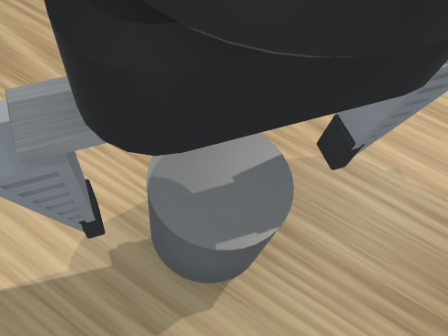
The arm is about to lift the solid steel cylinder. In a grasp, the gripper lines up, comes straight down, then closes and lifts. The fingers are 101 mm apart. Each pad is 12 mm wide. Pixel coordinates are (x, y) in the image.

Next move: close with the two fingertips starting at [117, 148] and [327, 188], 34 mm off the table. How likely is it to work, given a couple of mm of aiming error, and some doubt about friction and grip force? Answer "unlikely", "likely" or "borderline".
borderline
